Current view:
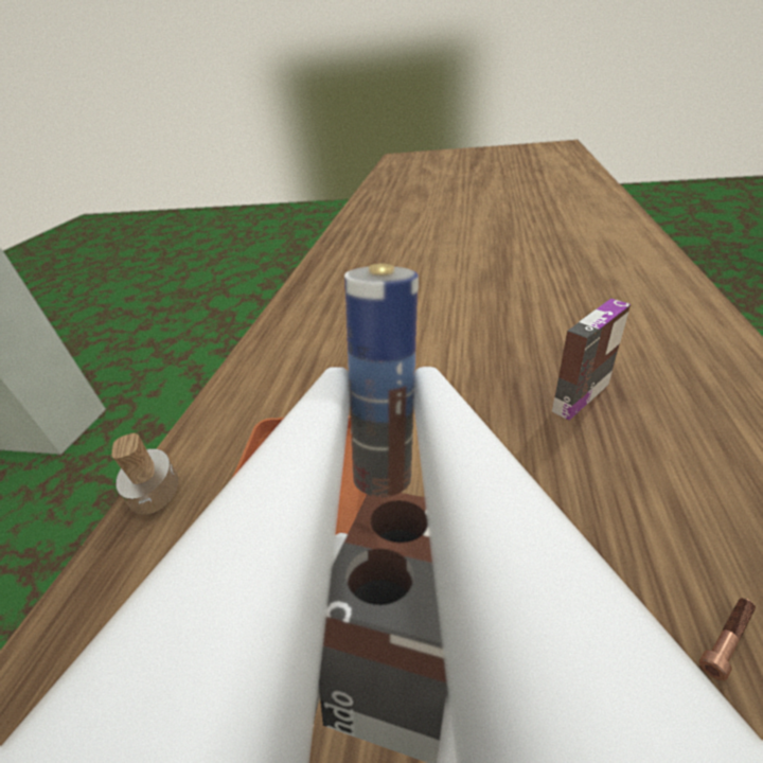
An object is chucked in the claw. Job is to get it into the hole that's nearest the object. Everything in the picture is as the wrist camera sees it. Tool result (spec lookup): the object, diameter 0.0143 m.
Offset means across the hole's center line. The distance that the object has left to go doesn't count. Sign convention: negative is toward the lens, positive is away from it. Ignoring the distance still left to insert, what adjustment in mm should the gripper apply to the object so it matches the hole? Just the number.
-0.8

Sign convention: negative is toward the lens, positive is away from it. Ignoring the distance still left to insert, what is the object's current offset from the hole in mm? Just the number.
0.8

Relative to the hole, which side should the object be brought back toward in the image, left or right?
Right
